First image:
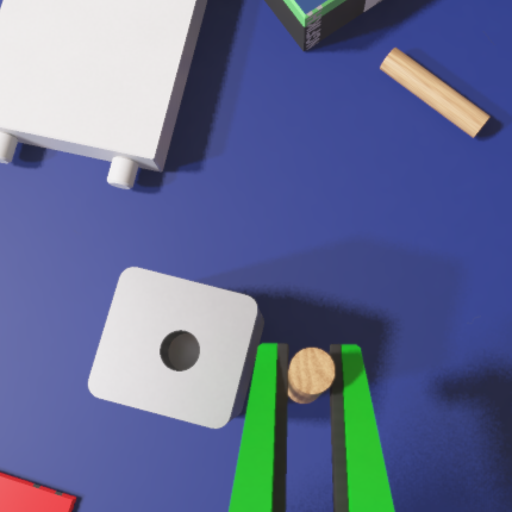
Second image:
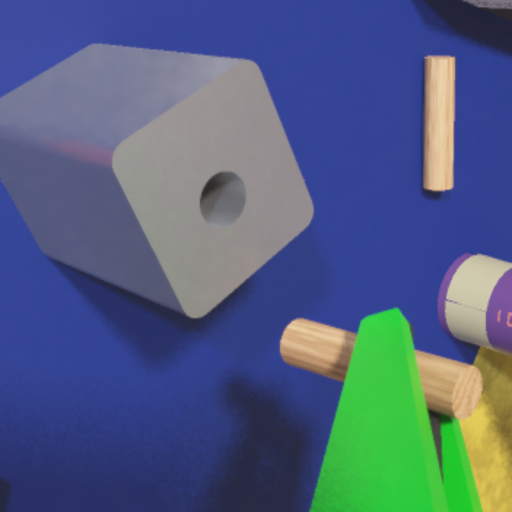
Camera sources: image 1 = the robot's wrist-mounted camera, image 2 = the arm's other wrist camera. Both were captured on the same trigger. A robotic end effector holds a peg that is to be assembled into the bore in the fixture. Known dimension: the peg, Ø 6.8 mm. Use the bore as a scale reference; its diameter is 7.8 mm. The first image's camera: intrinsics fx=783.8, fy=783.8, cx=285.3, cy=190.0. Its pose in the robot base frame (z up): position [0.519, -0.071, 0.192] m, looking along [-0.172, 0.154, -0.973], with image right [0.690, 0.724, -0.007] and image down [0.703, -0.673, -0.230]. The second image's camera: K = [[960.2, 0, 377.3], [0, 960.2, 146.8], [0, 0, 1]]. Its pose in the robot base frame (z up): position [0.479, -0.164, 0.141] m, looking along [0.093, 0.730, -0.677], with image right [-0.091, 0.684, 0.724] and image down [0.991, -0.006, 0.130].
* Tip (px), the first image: (303, 384)
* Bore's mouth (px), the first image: (179, 350)
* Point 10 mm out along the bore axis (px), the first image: (172, 348)
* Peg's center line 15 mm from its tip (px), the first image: (307, 378)
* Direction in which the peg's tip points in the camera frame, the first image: [-0.02, 0.31, 0.95]
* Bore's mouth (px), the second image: (223, 199)
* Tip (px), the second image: (296, 341)
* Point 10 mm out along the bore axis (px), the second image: (271, 212)
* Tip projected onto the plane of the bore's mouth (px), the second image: (282, 336)
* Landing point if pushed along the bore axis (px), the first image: (303, 384)
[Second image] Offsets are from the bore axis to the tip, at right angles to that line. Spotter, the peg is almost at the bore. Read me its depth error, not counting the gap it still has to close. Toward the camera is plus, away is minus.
-19.1 mm
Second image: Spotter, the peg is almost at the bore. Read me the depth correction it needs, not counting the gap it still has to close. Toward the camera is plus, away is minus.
+19.1 mm
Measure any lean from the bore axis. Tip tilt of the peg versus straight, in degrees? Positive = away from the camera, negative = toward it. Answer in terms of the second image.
-3°
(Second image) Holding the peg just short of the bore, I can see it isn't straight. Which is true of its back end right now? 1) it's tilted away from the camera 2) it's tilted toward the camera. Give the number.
1
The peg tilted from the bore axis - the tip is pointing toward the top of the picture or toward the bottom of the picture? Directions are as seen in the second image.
Down
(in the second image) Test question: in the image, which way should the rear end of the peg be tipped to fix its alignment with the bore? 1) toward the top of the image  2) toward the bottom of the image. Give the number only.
2
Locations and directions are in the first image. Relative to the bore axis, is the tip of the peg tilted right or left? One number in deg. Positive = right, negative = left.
-2
